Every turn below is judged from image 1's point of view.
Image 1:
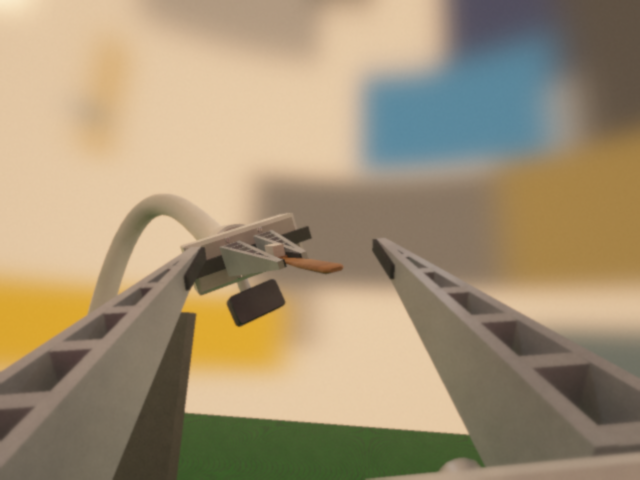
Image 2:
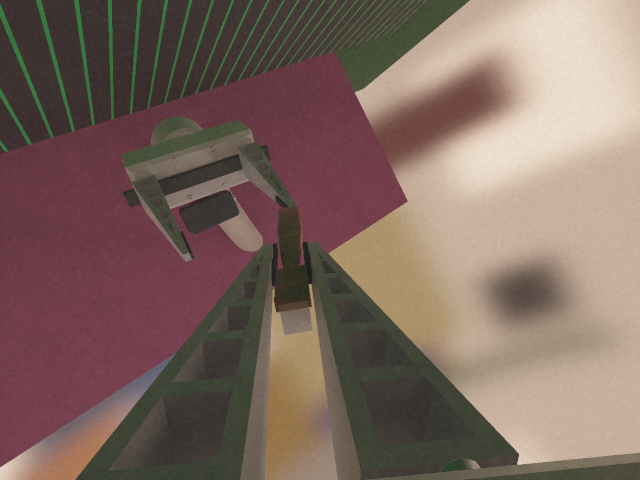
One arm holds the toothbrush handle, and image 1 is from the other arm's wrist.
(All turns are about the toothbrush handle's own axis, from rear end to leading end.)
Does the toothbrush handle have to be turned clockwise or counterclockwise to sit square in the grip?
Counterclockwise

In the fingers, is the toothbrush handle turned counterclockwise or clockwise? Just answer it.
Clockwise
